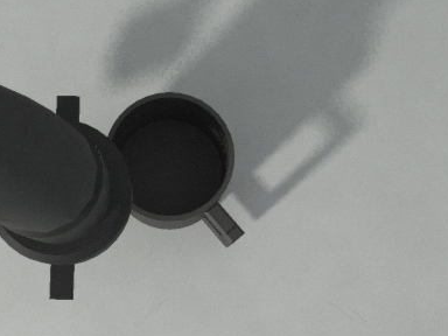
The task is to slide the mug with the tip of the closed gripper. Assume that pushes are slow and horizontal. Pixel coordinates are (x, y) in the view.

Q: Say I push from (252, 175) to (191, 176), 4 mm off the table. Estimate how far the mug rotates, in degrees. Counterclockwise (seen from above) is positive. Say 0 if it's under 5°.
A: 0
